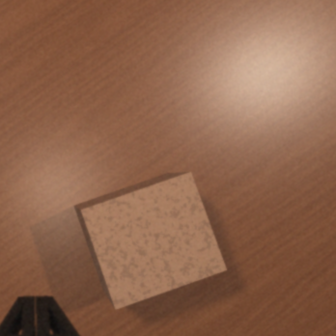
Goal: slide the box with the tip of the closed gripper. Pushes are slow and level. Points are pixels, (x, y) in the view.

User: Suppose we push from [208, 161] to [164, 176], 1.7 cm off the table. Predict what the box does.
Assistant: It slides, and turns counterclockwise by about 20° (seen from above).
